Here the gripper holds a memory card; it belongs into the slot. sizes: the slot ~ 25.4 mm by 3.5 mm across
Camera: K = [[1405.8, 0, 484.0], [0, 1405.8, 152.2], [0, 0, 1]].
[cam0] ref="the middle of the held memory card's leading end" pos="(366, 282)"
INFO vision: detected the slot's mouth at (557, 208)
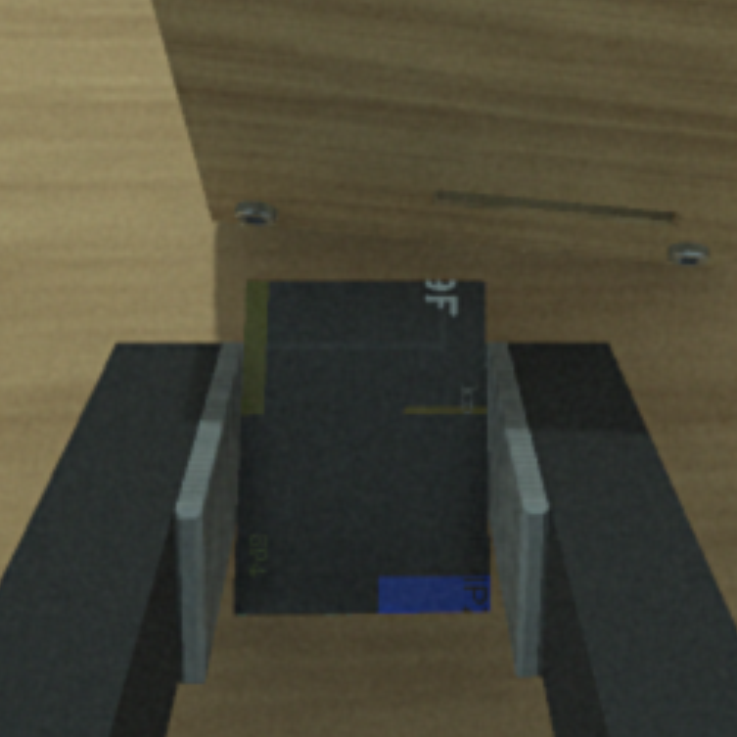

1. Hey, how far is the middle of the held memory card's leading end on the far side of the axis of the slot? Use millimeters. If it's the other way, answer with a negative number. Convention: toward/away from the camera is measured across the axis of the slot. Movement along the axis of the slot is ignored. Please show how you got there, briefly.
Leading end at (366, 282), slot at (557, 208)
Gap along the axis ≈ 10.5 mm
Pushed straight in, it lands at (376, 186)
Its miss has a component of 7.7 px closer to the camera
Scale that way ≈ 3.47 px/mm
Offset = 7.7 / 3.47 = 2.2 mm
=> -2.2
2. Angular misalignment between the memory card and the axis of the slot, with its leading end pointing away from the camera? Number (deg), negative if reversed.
-4
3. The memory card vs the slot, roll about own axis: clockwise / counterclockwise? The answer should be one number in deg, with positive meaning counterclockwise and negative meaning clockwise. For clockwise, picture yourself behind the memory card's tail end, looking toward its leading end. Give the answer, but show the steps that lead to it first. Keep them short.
Across its leading end, its midline runs from (247, 281) to (484, 282)
Matched to the slot, that would run from (247, 281) to (484, 282)
So it's rolled about 0°
=> 0
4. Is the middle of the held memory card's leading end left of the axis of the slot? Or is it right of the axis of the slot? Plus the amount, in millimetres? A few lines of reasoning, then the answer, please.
Leading end at (366, 282), slot at (557, 208)
Gap along the axis ≈ 10.5 mm
Pushed straight in, it lands at (376, 186)
Its miss has a component of 181.4 px left
Scale that way ≈ 9.5 px/mm
Offset = 181.4 / 9.5 = 19.1 mm
=> 19.1 mm left
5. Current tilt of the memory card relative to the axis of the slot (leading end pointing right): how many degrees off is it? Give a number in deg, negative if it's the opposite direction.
-5
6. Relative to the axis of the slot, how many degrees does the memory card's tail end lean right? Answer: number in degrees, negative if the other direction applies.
5
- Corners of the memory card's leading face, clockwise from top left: (246, 279), (485, 280), (483, 285), (247, 284)
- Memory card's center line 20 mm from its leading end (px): (364, 483)
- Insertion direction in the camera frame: [0.07, -0.92, 0.40]
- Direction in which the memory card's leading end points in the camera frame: [-0.02, -0.94, 0.33]
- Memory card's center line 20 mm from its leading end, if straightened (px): (345, 481)
